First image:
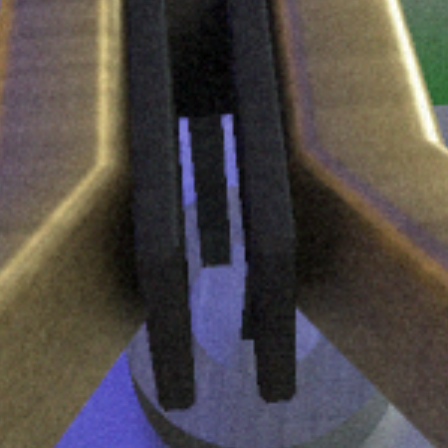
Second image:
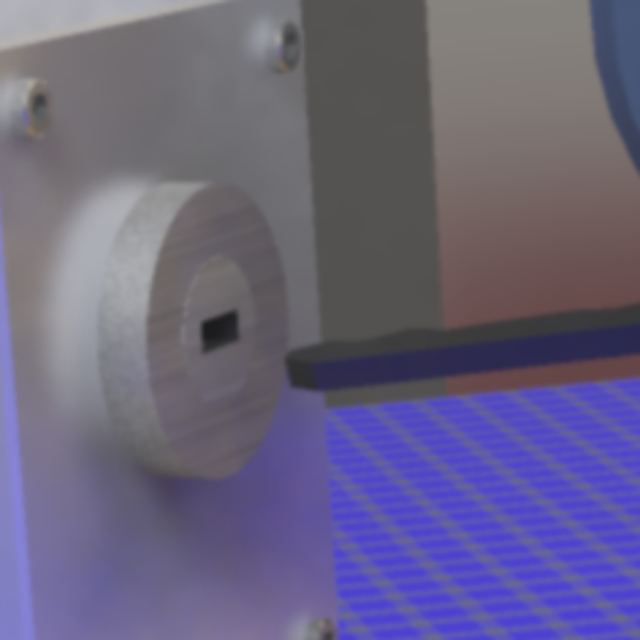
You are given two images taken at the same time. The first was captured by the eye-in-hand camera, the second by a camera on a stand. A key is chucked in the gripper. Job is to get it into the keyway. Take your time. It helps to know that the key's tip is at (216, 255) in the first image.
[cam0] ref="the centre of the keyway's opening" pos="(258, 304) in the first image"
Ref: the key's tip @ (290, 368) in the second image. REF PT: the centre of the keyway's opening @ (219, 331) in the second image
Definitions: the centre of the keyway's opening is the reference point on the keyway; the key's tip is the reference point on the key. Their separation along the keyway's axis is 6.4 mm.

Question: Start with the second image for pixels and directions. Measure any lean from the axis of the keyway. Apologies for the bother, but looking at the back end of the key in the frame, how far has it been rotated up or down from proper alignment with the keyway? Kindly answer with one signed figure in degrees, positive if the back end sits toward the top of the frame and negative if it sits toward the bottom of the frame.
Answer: +8°

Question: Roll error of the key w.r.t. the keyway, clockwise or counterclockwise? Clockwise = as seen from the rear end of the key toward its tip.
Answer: Counterclockwise

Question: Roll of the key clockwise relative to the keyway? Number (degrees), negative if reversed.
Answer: -10

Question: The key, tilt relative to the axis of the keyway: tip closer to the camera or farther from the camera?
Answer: Closer

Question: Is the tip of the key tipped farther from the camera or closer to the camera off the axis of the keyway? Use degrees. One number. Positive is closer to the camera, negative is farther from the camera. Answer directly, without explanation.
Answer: +9

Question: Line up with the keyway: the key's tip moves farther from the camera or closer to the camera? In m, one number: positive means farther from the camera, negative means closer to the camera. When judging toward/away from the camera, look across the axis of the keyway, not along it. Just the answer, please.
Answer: -0.0006

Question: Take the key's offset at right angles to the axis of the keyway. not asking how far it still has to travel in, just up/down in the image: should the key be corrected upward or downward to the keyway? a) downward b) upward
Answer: b

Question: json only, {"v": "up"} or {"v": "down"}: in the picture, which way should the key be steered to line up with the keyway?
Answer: {"v": "up"}

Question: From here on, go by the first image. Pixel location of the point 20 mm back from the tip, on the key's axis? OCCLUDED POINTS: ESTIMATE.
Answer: (206, 130)

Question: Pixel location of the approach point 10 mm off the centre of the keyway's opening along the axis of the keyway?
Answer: (246, 228)

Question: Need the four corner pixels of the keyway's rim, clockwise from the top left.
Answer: (246, 268), (277, 269), (272, 341), (240, 340)

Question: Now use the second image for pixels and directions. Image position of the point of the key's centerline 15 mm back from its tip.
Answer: (467, 347)

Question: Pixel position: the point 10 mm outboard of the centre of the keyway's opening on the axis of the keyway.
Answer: (328, 332)

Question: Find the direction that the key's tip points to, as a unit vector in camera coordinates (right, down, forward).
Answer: [-0.89, 0.09, 0.44]

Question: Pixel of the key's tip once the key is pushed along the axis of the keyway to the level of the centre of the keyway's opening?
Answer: (222, 367)

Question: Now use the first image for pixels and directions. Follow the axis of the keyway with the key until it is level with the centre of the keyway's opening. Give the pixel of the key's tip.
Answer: (225, 302)

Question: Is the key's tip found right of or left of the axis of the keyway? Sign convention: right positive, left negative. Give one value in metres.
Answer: -0.0029

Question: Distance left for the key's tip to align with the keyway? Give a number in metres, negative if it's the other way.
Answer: -0.0029

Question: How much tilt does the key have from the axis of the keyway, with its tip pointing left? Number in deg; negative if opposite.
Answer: +3

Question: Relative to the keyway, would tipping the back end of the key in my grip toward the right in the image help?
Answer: No
